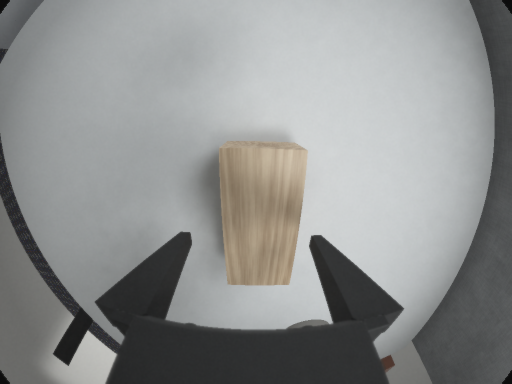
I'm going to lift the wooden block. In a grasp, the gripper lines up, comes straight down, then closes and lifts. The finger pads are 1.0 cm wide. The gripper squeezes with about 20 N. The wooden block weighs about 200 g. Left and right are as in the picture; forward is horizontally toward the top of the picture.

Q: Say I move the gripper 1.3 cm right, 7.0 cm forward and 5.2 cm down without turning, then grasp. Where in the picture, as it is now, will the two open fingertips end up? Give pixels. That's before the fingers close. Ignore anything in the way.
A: (216, 126) and (315, 130)

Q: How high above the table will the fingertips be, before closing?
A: 1.4 cm

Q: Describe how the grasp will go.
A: The fingers miss it, and close on air.

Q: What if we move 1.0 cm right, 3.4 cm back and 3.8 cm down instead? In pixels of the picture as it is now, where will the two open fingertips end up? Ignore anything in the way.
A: (218, 244) and (305, 246)

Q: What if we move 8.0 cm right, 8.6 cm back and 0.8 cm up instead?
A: (295, 316) and (370, 305)
